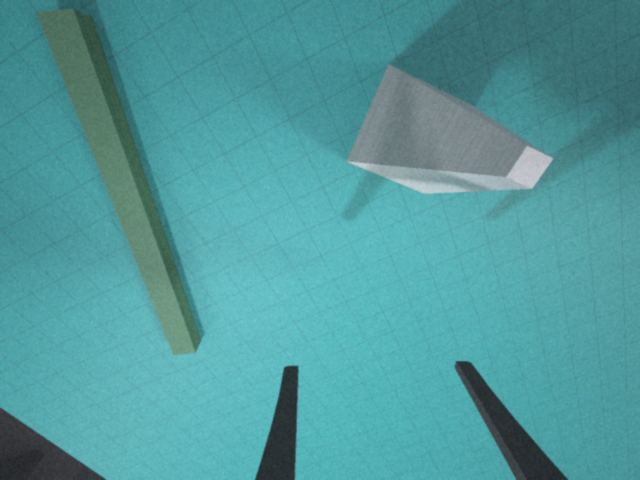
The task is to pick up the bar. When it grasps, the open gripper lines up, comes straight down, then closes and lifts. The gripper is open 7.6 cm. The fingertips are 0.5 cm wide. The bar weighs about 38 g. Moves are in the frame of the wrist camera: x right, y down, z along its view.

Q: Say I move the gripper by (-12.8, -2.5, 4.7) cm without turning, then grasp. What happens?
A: The fingers miss it, and close on air.

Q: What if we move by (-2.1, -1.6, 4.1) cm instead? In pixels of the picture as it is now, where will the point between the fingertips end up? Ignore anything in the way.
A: (330, 311)

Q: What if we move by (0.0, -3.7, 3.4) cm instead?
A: (366, 278)

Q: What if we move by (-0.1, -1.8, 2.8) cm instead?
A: (366, 313)

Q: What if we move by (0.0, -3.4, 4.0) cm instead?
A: (364, 283)

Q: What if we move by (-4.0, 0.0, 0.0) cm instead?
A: (294, 366)

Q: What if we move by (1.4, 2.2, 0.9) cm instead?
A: (401, 401)

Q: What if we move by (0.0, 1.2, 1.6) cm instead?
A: (371, 374)

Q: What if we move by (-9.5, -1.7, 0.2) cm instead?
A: (181, 329)
